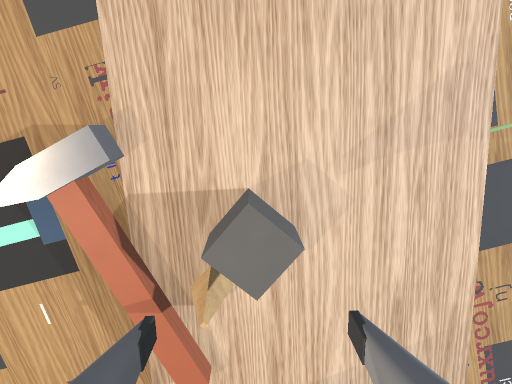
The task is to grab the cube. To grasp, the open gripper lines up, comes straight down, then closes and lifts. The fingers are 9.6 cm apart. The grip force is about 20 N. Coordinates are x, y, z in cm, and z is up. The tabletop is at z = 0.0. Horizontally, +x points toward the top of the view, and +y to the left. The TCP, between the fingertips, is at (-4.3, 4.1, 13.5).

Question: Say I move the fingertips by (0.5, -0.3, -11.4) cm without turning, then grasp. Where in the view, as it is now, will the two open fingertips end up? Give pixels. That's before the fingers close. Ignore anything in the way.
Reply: (197, 237) and (310, 235)

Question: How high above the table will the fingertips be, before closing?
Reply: 2.0 cm

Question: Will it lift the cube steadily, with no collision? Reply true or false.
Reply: true

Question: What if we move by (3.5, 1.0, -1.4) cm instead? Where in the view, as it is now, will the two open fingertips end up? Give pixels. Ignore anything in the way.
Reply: (140, 249) and (325, 245)

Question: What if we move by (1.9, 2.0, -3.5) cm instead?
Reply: (136, 262) and (297, 258)

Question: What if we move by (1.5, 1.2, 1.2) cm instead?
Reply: (119, 314) and (331, 308)

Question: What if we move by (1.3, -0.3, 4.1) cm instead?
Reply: (130, 366) and (392, 358)

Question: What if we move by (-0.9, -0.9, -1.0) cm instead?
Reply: (179, 329) and (357, 324)

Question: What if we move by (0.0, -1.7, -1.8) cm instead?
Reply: (195, 306) and (367, 302)

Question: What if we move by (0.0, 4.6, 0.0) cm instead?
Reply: (62, 328) and (256, 323)
